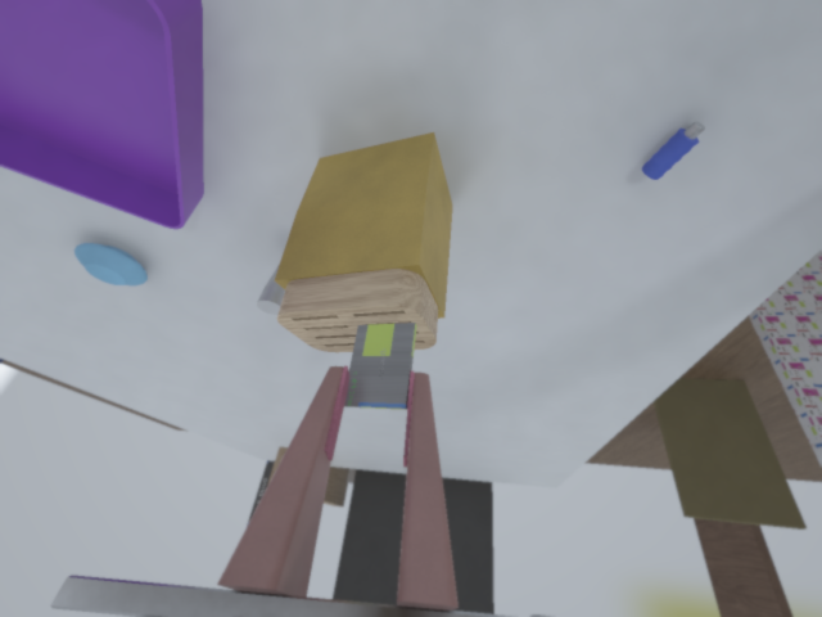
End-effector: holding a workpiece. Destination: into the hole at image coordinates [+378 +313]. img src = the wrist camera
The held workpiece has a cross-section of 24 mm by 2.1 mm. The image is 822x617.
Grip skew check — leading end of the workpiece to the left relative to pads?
no
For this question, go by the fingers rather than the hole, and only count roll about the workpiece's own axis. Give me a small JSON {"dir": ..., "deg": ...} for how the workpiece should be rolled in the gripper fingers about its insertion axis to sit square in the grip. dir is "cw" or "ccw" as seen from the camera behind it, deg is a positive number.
{"dir": "cw", "deg": 19}
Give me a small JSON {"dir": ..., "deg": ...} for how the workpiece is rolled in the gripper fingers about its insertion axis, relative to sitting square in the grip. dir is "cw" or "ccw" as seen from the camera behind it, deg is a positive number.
{"dir": "ccw", "deg": 19}
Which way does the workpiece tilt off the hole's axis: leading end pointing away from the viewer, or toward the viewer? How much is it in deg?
1 degree toward
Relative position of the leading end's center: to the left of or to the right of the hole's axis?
right
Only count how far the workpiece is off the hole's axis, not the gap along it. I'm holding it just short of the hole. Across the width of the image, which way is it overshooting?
To the right.
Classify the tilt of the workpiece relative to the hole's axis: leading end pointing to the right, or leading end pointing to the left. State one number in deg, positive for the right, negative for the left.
1
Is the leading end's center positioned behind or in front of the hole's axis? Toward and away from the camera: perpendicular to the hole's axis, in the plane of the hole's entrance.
in front
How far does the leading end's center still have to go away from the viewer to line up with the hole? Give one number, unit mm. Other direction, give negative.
14.6
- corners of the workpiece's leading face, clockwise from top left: (358, 324), (415, 322), (417, 324), (360, 327)
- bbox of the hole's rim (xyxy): [352, 310, 405, 316]
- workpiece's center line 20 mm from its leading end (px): (379, 374)
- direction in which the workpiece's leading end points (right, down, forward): [0.11, -0.88, 0.47]
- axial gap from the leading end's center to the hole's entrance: 11.6 mm
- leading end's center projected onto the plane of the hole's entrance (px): (390, 299)
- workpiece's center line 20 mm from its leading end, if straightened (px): (380, 374)
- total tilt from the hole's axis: 1 degree
